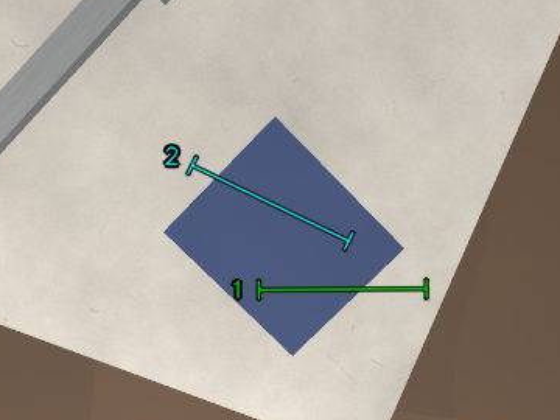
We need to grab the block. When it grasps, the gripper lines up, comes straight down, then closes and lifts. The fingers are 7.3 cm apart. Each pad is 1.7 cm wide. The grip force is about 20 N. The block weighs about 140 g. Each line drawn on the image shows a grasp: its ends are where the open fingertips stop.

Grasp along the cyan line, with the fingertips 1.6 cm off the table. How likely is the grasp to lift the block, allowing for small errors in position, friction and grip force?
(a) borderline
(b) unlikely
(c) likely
b
